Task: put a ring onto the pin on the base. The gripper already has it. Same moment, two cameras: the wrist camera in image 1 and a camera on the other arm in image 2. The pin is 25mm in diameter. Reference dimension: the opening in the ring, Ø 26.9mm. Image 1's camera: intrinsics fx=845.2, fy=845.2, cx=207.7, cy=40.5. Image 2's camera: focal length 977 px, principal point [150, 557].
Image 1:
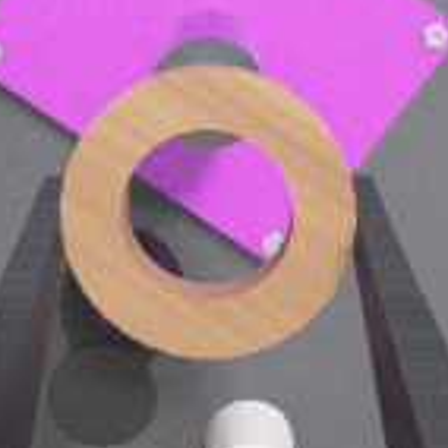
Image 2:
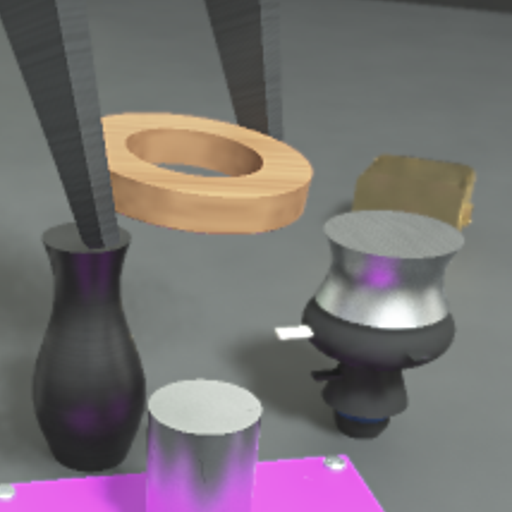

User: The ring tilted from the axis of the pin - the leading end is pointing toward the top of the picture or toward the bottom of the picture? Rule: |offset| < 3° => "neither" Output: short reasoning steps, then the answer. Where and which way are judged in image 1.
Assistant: Leading end at [208, 203]
10 mm back along its center line: [206, 220]
If it were straight, that would be at [208, 227]
The difference has a component of 6.8 px toward the top of the picture
At about 6.27 px/mm, that's 6.8 / 6.27 = 1.1 mm
Its back end leans asin(1.1 / 10) = 6° that way, so its leading end points toward the bottom of the picture
=> down
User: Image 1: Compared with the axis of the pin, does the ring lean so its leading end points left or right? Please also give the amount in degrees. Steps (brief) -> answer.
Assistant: Leading end at [208, 203]
10 mm back along its center line: [206, 220]
If it were straight, that would be at [208, 227]
The difference has a component of 2.7 px left
At about 6.63 px/mm, that's 2.7 / 6.63 = 0.4 mm
Its back end leans asin(0.4 / 10) = 2° that way, so its leading end points right
=> 2° right
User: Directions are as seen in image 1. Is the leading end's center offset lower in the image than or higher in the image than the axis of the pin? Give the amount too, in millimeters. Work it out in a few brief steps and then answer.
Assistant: Leading end at [208, 203], pin at [207, 94]
Gap along the axis ≈ 45.5 mm
Pushed straight on, it lands at [208, 126]
Its miss has a component of 32.5 px toward the bottom of the picture
Scale that way ≈ 4.52 px/mm
Offset = 32.5 / 4.52 = 7.2 mm
=> 7.2 mm lower
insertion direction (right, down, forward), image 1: [0.00, -0.18, 0.98]
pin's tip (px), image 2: [204, 405]
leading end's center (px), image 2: [189, 187]
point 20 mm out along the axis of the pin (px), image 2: [210, 320]
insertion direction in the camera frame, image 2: [-0.02, 0.79, 0.61]
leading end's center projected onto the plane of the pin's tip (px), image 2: [179, 395]
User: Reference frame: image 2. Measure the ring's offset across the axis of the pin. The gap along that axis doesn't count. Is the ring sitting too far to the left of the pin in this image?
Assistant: Yes
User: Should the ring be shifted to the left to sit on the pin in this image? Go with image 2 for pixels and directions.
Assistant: No
